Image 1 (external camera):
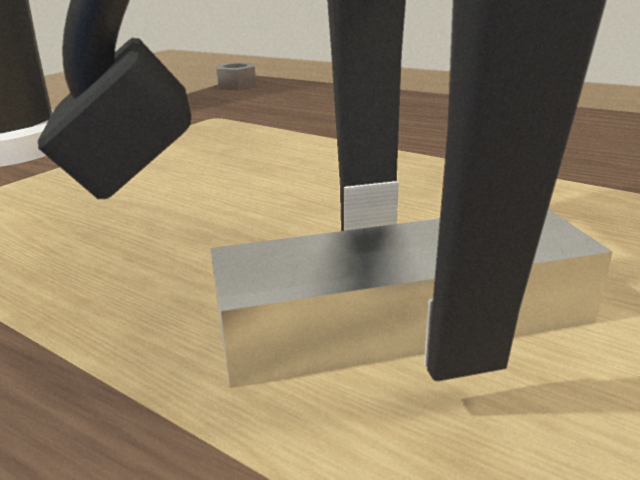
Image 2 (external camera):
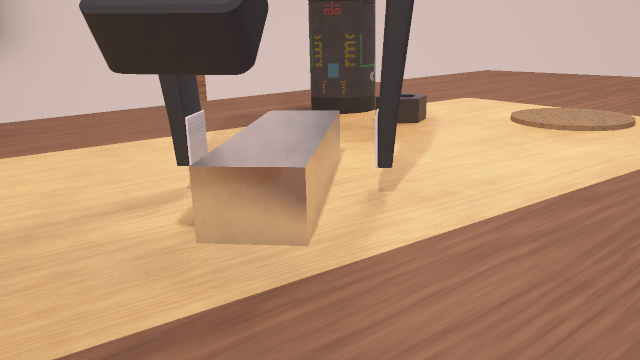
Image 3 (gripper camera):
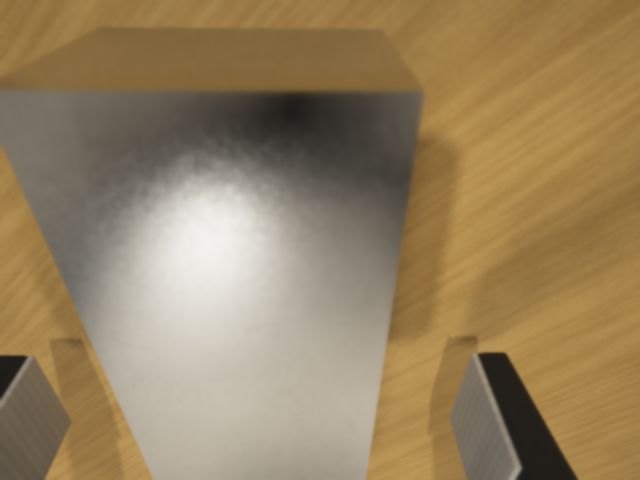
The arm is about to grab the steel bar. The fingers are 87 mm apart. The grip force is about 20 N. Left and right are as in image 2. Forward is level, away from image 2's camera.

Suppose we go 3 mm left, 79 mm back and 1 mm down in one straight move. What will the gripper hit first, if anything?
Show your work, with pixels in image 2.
Path of the gripper's tip: [286, 161] to [263, 219]
Height above the table: 15 mm to 14 mm
Nothing is in the way.
Answer: Nothing
